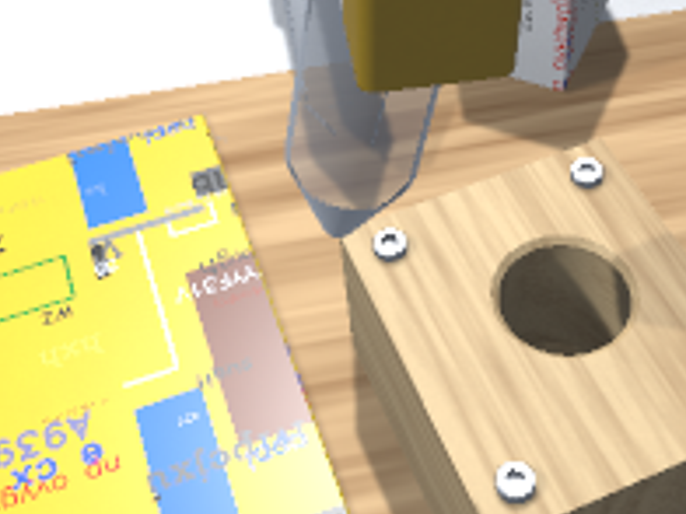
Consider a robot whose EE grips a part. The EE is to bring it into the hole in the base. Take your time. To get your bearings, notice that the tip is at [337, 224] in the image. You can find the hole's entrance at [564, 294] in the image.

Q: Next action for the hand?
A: Swing the part's rear end 11.3 degrees left and 2.6 degrees farther from the camera, pivoting on its tip. Move the part 28.1 mm right and 6.2 mm farther from the camera. Then guide it straight in.
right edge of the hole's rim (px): [631, 293]
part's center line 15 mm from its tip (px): [353, 145]
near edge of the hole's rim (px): [570, 351]
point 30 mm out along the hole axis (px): [575, 142]
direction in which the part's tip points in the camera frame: [-0.15, 0.69, 0.71]
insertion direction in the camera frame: [0.05, 0.73, 0.68]
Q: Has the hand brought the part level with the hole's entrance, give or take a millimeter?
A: no
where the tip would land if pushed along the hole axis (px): [351, 336]
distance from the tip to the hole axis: 28.8 mm
